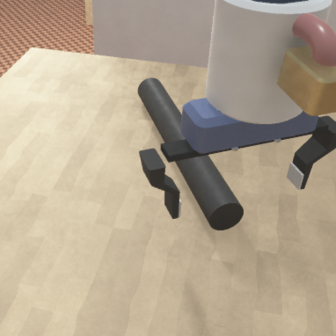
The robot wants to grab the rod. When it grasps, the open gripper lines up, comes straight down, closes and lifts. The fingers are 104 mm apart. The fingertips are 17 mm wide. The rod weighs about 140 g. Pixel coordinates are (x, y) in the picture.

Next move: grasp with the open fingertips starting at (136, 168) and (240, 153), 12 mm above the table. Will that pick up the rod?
Yes
